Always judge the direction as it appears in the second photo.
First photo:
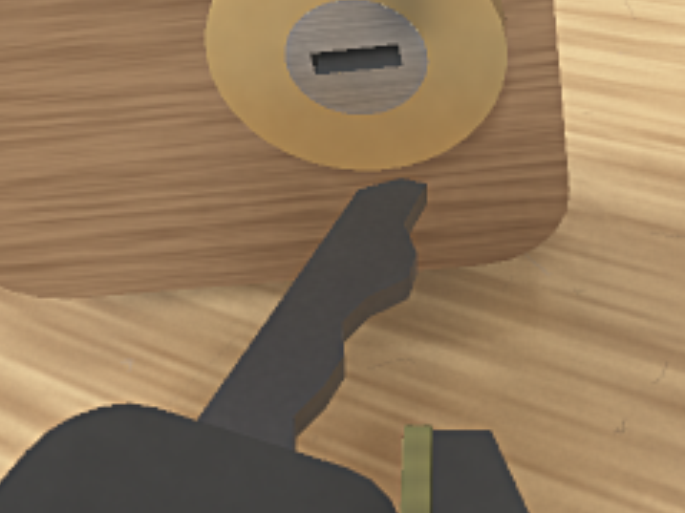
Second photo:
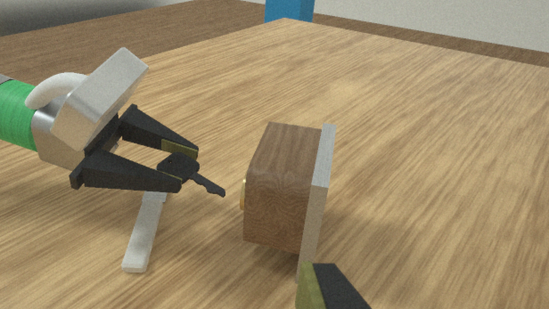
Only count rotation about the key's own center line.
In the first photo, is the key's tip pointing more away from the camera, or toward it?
away
